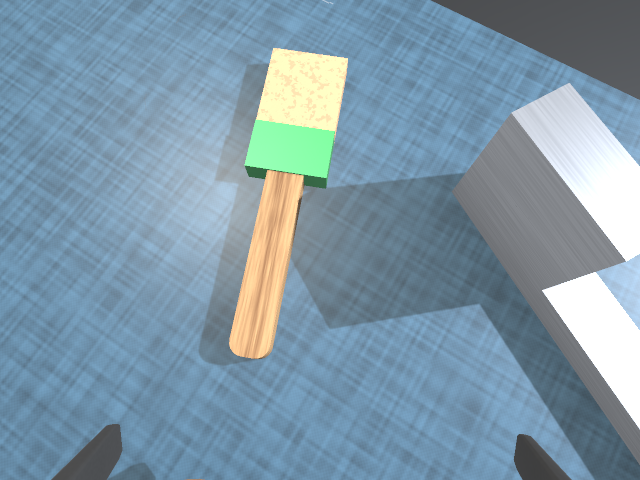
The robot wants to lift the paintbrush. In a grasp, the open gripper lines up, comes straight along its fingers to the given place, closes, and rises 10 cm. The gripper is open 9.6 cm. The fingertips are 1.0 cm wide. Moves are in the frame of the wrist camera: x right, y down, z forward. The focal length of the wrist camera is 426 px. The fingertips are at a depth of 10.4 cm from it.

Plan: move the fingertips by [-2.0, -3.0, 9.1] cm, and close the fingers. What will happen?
It's held firmly, and lifts cleanly.
